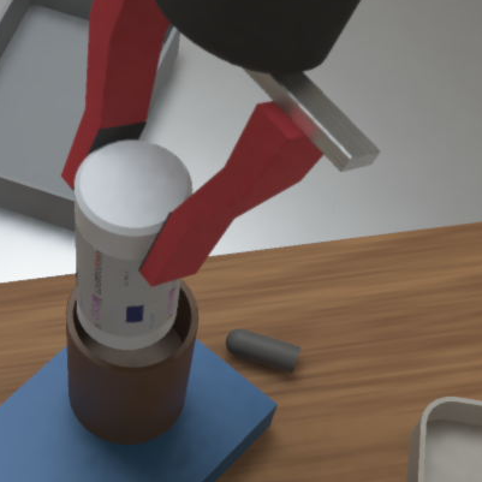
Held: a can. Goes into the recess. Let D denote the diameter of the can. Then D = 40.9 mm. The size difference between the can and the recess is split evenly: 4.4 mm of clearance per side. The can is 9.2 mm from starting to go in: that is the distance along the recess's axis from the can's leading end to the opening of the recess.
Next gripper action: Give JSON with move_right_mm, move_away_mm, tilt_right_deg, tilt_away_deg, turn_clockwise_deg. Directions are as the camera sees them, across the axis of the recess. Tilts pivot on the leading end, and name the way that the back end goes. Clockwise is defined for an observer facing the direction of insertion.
{"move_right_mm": 2.5, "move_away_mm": 2.7, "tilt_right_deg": 0, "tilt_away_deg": 0, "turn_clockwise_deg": 0}
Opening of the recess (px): [132, 314]
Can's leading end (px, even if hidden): [126, 308]
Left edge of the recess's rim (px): [73, 310]
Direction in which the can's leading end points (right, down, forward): [-0.02, 0.45, 0.89]
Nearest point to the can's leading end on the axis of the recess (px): [133, 303]
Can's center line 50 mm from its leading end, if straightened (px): [130, 239]
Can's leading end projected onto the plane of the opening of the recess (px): [125, 319]
